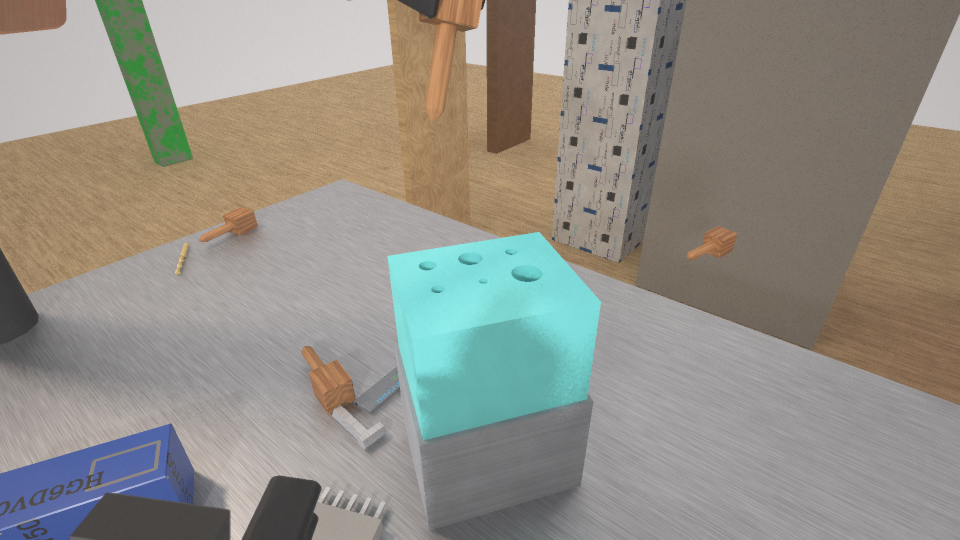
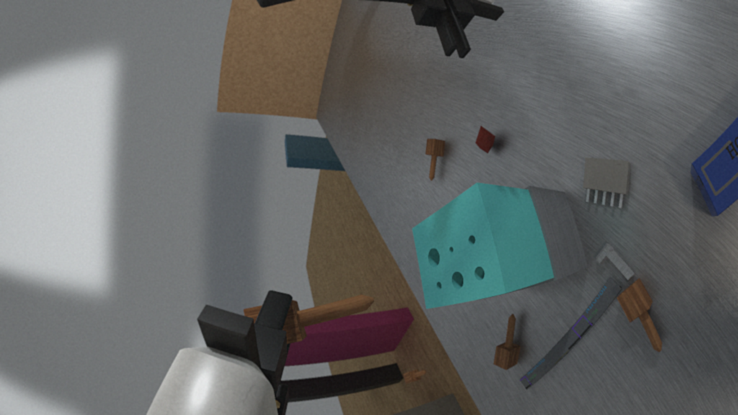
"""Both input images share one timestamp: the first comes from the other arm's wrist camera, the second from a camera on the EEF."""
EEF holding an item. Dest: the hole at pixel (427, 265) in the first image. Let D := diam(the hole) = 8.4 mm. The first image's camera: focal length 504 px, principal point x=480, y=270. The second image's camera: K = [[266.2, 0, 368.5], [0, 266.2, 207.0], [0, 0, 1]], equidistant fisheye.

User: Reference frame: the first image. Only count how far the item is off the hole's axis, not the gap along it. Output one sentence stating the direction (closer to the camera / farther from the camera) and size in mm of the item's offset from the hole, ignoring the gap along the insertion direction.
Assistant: The item is 6 mm farther from the camera.
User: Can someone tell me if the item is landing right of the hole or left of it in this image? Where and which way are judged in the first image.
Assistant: It's landing right of it.
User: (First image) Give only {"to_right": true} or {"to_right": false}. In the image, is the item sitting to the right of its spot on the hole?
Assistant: {"to_right": true}
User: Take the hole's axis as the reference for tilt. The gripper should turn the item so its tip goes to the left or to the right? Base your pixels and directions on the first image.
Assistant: So the tip goes to the right.
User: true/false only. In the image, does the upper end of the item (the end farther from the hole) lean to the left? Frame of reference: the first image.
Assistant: false
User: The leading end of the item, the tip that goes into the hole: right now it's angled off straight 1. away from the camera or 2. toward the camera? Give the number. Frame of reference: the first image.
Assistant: 2
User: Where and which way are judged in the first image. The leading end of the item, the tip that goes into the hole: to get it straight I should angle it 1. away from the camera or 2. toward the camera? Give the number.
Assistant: 1
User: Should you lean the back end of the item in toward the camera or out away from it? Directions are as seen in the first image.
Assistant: toward
